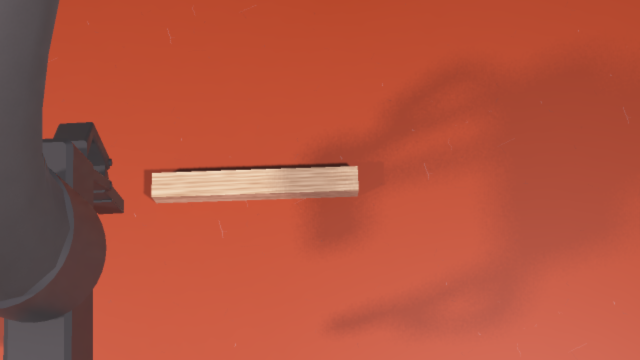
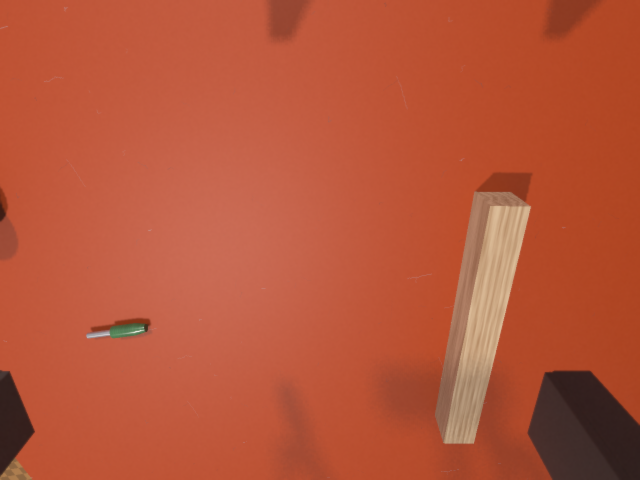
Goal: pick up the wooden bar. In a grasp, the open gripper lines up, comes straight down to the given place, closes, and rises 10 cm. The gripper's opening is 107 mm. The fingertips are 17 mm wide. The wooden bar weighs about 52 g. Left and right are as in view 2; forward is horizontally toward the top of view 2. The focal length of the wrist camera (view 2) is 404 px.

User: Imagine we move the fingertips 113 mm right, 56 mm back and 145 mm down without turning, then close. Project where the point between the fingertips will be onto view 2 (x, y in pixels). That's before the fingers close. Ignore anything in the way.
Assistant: (498, 282)

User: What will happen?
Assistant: It's held firmly, and lifts cleanly.

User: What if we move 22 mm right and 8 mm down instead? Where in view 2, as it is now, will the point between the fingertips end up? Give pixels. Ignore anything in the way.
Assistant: (378, 374)

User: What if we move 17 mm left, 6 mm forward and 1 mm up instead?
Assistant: (189, 383)
